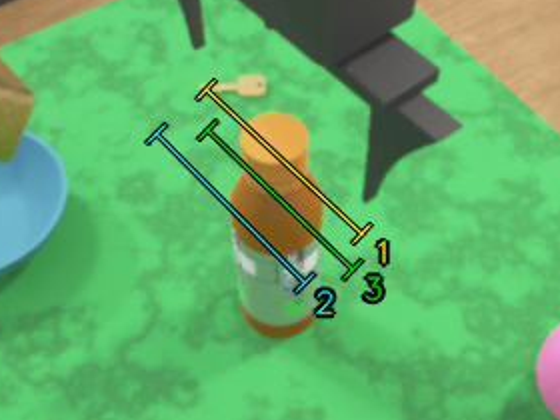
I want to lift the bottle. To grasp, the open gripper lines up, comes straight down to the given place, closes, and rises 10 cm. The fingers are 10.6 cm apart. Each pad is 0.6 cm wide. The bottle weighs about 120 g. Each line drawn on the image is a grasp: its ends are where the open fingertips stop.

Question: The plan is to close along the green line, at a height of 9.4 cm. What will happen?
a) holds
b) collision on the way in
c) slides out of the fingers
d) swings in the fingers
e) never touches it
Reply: a
